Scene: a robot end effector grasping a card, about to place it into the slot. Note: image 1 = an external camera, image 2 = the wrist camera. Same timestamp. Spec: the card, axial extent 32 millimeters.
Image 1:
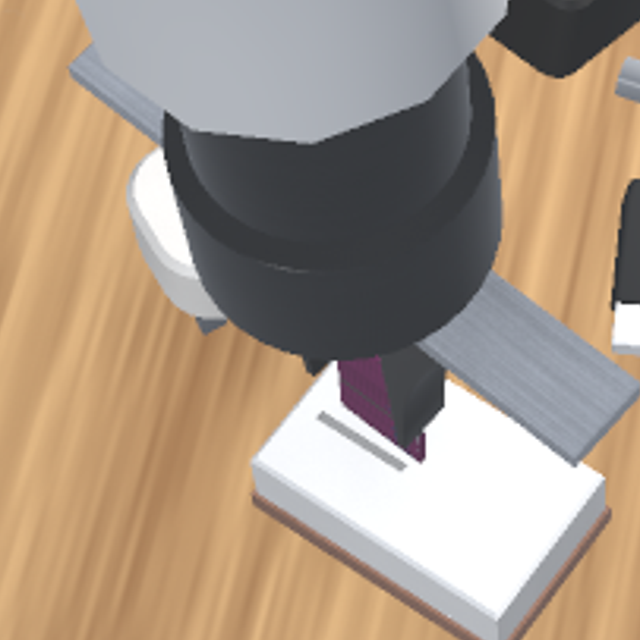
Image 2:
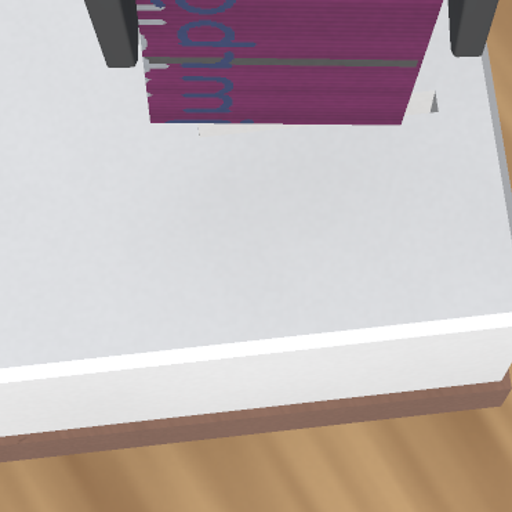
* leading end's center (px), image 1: (383, 431)
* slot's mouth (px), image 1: (361, 441)
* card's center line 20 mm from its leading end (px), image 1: (379, 384)
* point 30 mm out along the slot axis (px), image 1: (352, 382)
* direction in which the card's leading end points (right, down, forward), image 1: [0.02, 0.60, 0.80]
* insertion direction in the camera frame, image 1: [0.03, 0.52, 0.86]
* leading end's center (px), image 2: (276, 114)
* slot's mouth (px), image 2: (317, 113)
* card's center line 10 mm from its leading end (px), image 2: (281, 61)
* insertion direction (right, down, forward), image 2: [0.00, 0.20, 0.98]
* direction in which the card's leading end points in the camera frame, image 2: [-0.05, 0.12, 0.99]
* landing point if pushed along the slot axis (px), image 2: (276, 144)
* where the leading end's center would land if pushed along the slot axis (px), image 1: (385, 442)
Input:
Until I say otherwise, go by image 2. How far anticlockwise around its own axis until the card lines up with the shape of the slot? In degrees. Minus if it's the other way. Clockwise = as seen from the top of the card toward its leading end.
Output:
6
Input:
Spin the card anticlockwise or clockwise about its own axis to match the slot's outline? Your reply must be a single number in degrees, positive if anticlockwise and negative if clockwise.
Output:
6
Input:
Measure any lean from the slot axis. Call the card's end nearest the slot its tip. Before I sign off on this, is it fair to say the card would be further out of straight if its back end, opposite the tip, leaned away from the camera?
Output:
No
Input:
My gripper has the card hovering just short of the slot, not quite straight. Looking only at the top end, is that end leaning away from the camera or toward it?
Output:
Toward the camera.
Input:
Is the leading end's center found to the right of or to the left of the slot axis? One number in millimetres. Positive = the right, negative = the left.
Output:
-4
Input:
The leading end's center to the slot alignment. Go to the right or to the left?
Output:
right
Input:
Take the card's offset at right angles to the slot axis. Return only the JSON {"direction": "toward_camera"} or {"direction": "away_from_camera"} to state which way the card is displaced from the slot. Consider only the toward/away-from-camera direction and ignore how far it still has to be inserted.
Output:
{"direction": "toward_camera"}
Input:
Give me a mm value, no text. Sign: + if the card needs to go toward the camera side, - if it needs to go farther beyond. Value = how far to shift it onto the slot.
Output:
-4
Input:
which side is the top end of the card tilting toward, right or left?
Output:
right
